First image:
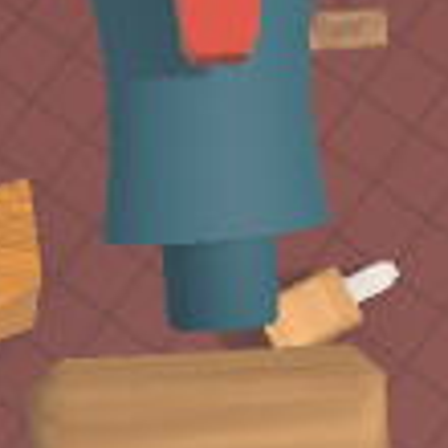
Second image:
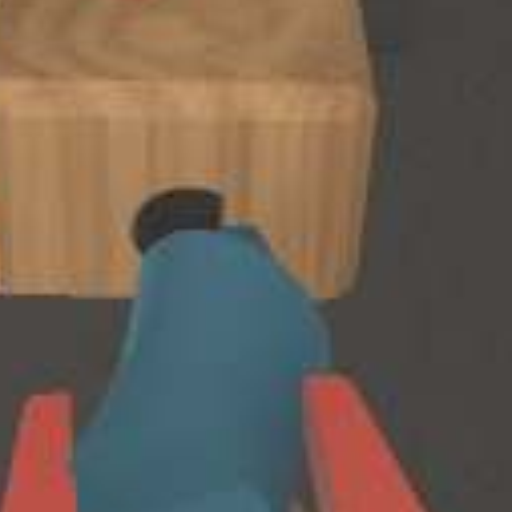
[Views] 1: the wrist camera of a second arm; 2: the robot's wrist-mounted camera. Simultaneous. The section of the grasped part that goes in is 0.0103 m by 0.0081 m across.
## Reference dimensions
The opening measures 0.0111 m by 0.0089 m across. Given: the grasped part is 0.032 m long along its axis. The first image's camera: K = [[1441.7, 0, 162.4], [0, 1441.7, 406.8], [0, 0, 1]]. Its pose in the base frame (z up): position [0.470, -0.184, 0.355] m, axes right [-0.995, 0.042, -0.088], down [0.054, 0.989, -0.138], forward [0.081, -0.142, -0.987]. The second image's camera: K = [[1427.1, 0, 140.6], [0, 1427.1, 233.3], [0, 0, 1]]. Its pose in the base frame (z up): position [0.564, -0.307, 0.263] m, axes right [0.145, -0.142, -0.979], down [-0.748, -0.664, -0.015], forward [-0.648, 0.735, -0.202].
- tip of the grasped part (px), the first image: [223, 322]
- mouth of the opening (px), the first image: [213, 352]
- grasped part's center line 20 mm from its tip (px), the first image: [210, 98]
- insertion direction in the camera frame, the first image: [0.06, 1.00, 0.03]
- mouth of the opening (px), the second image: [188, 232]
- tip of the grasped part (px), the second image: [249, 265]
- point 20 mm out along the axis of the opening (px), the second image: [187, 383]
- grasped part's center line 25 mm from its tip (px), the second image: [196, 457]
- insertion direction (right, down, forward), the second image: [0.03, -0.65, 0.76]
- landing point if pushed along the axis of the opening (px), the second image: [248, 246]
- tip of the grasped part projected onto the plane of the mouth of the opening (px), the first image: [224, 352]
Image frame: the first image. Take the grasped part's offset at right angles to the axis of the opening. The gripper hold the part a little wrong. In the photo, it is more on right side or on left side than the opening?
Right side
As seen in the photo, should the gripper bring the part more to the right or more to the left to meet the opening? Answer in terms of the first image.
It should bring it more to the left.
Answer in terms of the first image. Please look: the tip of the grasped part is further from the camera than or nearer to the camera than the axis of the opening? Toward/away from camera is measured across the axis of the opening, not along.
further
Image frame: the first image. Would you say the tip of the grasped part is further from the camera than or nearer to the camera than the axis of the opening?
further
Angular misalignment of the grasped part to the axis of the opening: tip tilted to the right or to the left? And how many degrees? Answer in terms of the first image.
0°
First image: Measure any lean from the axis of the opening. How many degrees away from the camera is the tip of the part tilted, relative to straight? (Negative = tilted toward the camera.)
12°
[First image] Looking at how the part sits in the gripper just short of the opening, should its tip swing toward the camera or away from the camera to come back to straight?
Its tip should swing 12° toward the camera.
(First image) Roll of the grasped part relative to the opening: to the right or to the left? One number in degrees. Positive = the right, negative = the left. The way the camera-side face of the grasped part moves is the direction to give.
30
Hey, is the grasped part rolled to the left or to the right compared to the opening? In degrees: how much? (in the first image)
right, 30°
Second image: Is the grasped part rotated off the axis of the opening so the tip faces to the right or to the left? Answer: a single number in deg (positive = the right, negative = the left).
12
